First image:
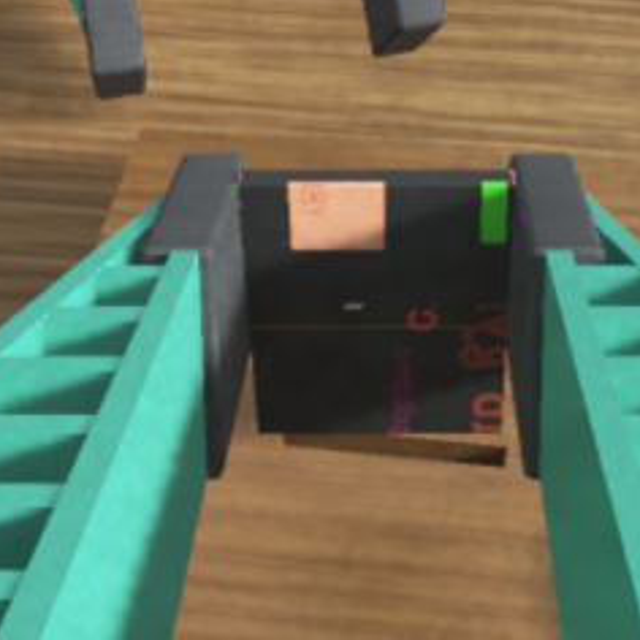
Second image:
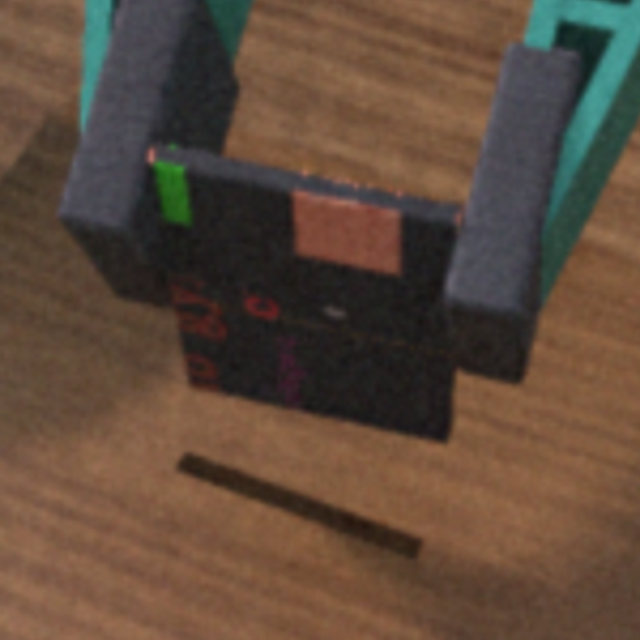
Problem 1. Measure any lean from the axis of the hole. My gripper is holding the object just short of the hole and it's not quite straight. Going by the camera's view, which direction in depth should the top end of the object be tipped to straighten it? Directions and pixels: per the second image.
Away from the camera
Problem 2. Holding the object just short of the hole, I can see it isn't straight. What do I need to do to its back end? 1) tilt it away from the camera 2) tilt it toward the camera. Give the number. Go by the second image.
1
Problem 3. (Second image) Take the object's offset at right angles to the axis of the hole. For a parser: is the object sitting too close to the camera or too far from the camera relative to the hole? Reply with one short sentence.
It is too far from the camera.
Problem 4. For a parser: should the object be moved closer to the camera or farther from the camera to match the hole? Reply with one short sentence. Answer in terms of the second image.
It should be moved closer to the camera.
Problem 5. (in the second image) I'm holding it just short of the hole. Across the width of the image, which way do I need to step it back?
To the left.
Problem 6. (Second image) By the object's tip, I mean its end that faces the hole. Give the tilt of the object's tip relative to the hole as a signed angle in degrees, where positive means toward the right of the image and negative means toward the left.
+4°
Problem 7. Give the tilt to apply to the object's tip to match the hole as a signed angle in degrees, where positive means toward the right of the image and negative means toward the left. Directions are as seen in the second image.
-4°
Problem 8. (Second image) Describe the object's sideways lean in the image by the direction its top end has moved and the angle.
Left, 4°
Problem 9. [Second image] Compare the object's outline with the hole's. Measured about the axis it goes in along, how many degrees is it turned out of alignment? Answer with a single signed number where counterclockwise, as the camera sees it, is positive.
+8 degrees
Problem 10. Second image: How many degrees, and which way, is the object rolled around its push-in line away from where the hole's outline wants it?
8° counterclockwise.
